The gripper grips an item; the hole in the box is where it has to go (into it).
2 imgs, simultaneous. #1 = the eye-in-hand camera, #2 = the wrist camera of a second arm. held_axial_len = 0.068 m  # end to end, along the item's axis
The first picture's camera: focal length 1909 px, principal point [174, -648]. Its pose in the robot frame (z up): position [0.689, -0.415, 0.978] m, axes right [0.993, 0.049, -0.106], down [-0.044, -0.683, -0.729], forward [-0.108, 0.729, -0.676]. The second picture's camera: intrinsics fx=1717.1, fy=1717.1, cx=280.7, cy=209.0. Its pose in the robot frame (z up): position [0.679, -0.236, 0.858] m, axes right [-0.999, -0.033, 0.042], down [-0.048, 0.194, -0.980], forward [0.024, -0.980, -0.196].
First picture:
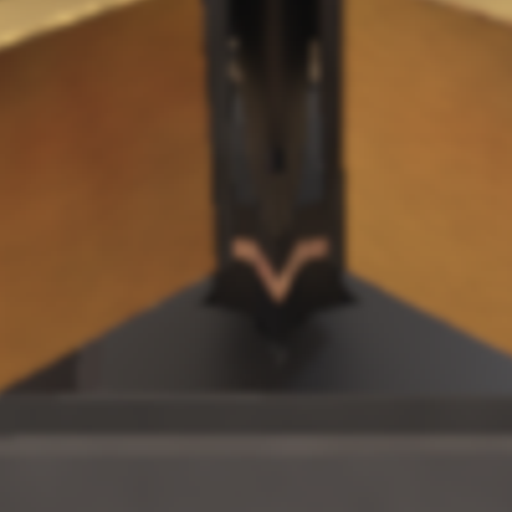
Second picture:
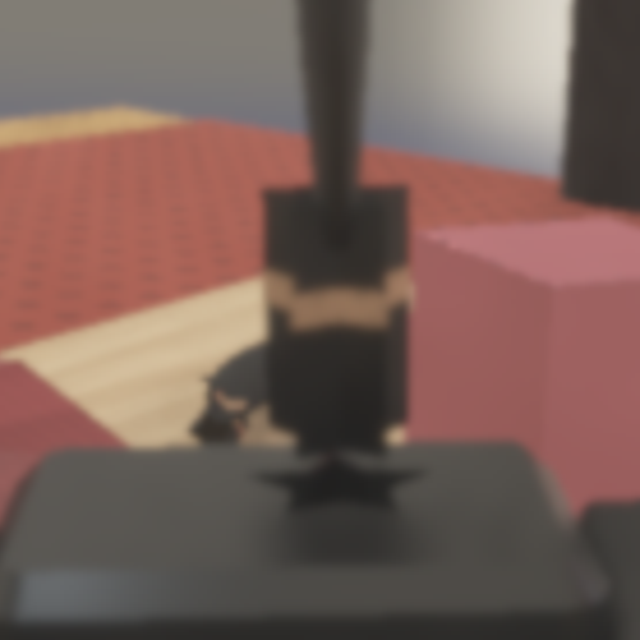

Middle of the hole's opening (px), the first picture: [278, 274]
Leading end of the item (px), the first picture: [277, 288]
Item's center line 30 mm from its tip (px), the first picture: [274, 86]
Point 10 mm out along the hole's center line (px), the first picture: [277, 225]
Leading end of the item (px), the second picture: [339, 435]
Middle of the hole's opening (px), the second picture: [339, 483]
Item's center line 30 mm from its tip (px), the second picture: [333, 20]
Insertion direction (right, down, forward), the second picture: [0.02, 0.98, 0.18]
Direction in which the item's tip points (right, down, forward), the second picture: [0.02, 0.96, 0.27]
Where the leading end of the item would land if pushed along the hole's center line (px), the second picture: [339, 473]
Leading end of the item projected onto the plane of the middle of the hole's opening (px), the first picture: [277, 301]
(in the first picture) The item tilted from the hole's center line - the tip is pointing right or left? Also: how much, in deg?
0 deg
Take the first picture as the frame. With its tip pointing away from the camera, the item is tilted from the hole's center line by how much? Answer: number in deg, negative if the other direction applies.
-5
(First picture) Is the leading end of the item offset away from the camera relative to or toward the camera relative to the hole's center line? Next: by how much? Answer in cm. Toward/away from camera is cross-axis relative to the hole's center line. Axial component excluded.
Toward, 0.2 cm
